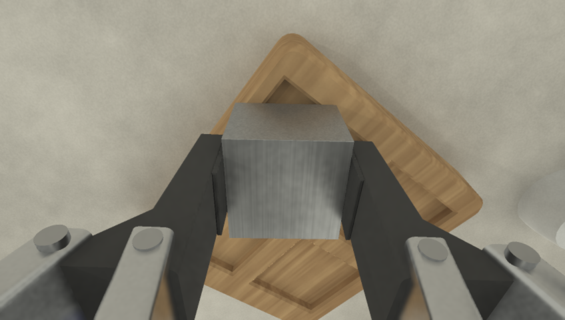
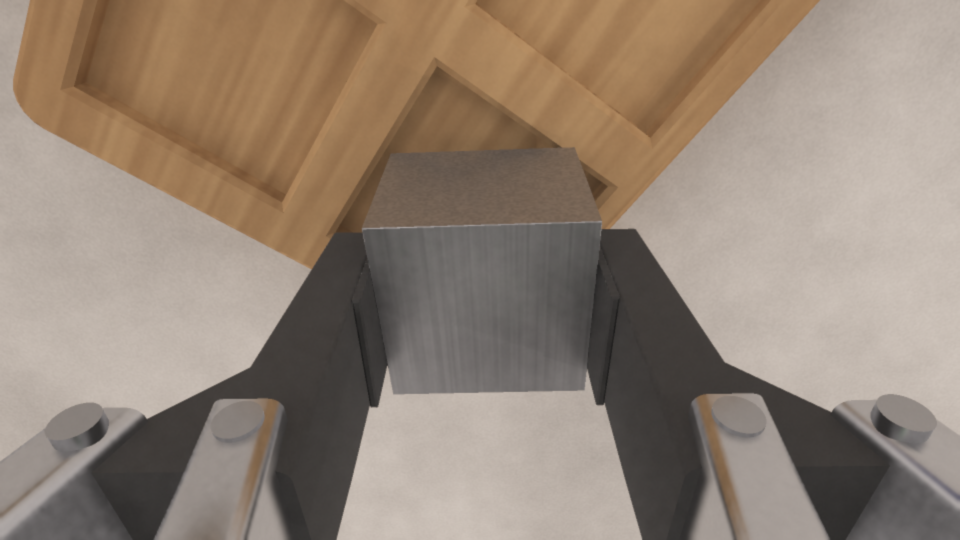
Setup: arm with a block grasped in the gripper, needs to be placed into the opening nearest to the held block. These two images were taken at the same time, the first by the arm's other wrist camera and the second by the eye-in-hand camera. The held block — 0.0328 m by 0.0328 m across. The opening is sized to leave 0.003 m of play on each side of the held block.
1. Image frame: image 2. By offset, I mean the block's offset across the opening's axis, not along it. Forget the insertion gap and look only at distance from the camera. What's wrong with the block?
Too far from the camera.

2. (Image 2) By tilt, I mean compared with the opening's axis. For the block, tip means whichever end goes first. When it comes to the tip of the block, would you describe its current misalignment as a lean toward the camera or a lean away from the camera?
Toward

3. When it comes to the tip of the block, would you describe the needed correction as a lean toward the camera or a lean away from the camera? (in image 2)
Away

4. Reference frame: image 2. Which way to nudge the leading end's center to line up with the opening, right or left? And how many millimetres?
left, 3.4 mm

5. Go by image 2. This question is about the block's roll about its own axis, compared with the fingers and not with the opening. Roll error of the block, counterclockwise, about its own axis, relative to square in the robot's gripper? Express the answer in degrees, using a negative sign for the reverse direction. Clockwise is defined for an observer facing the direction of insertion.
1
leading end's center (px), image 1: [284, 148]
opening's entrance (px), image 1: [293, 154]
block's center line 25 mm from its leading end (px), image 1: [285, 189]
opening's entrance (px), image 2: [468, 212]
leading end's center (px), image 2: [485, 229]
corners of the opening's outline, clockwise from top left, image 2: [436, 67], [609, 188], [491, 322], [333, 234]
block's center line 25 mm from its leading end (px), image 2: [485, 309]
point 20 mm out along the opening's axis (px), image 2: [465, 265]
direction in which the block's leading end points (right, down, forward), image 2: [0.01, -0.56, 0.83]
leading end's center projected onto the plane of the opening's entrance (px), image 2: [485, 226]
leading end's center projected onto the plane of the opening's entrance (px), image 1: [284, 146]
